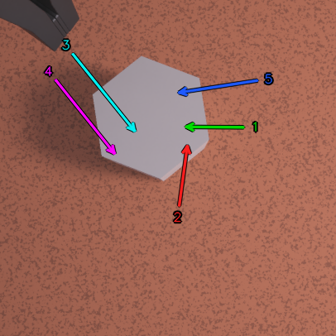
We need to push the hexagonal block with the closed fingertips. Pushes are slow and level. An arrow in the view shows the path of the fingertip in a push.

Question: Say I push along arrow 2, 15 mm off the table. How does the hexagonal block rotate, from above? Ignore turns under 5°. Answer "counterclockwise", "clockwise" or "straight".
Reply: counterclockwise

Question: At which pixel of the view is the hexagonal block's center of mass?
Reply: (153, 124)
